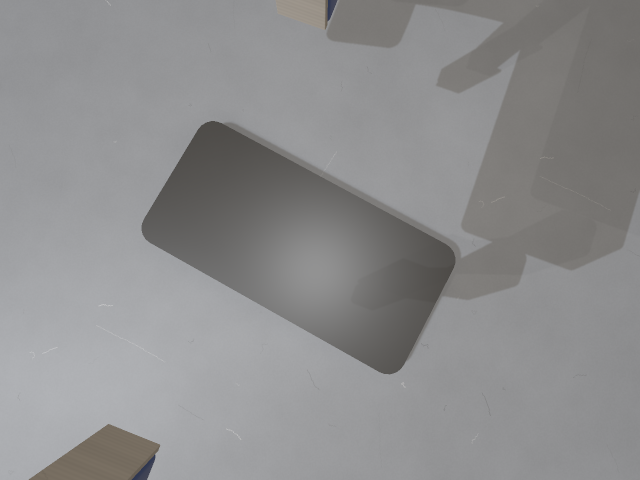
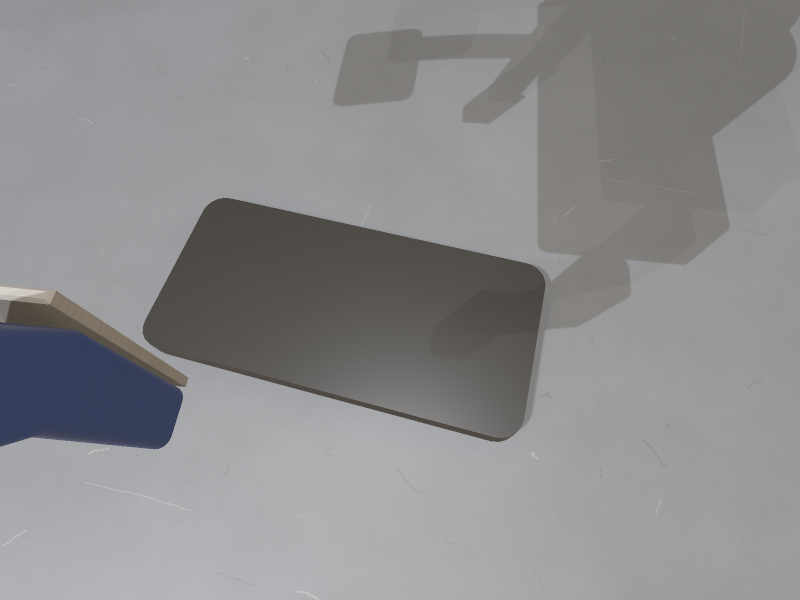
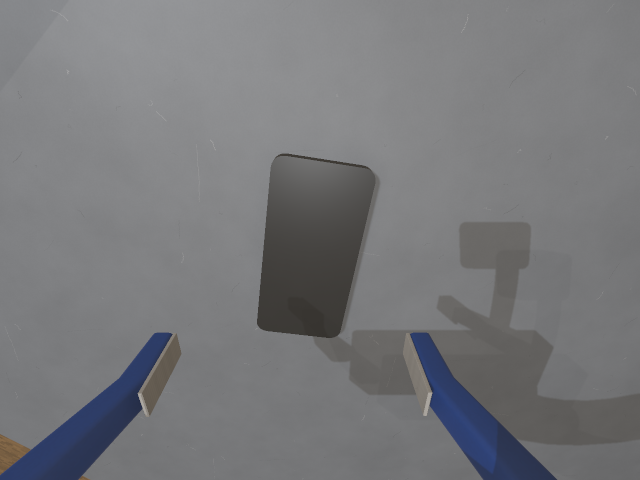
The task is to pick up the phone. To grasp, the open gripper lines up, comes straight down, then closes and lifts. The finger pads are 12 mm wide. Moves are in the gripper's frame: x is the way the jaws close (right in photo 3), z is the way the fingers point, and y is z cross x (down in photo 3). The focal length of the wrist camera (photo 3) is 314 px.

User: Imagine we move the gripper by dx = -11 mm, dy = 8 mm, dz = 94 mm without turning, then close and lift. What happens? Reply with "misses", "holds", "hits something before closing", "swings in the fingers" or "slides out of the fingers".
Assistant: hits something before closing
